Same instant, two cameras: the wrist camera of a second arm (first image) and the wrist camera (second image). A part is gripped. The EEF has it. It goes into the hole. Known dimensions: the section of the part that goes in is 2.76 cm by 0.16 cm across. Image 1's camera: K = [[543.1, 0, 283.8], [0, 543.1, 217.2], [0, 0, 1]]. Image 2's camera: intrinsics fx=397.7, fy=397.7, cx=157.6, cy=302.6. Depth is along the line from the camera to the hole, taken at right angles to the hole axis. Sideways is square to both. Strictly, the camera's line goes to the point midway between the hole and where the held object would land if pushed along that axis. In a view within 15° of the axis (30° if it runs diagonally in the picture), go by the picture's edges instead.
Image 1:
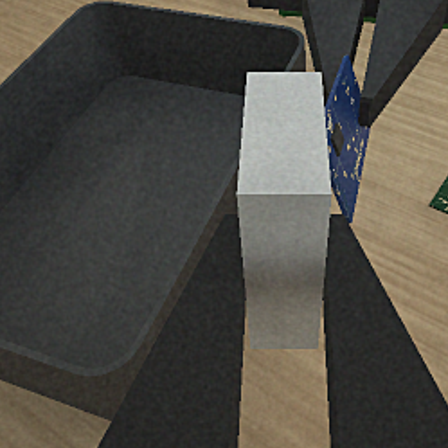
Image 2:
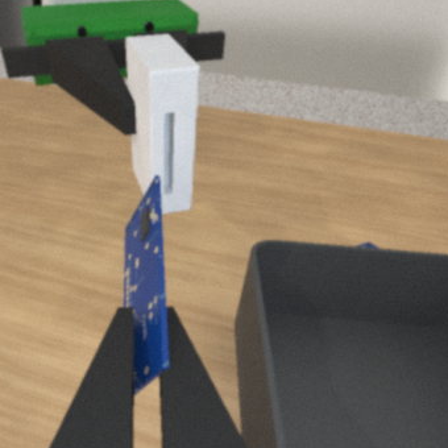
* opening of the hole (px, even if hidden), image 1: [290, 165]
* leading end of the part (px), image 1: [332, 184]
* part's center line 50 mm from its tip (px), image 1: [353, 108]
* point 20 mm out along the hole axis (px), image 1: [290, 116]
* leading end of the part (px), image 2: [141, 203]
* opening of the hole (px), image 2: [168, 156]
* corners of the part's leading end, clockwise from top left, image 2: [155, 174], [160, 175], [128, 229], [125, 228]
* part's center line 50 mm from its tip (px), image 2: [142, 329]
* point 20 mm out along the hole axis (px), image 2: [185, 186]
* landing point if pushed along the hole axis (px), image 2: [137, 193]
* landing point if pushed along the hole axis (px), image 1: [334, 201]
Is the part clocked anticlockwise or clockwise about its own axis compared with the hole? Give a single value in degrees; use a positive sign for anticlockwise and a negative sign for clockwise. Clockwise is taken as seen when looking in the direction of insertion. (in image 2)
-24.0
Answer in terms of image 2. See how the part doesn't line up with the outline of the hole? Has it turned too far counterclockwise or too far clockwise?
clockwise
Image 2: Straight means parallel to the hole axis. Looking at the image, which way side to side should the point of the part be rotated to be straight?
Left
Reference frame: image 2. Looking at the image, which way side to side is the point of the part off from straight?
Right
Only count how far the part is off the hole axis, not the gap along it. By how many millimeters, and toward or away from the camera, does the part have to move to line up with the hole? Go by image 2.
7.4 mm toward the camera.
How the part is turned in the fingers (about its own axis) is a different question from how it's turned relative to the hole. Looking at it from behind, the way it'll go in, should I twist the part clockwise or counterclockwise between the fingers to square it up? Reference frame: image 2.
counterclockwise
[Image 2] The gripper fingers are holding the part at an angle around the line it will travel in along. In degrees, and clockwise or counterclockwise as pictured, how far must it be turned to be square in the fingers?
24.0 degrees, counterclockwise
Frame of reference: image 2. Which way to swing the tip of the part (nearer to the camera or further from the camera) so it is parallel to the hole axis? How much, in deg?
further, 5.9 degrees
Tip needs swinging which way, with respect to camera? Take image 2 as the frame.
Away from the camera.
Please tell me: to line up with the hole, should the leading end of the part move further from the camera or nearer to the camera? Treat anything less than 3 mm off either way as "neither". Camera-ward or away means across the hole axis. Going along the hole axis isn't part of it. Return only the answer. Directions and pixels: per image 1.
nearer
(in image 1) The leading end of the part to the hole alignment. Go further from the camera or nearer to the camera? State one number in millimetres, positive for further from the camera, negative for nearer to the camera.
-13.5
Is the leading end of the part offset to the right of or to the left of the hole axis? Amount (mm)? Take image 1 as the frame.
right, 10.6 mm
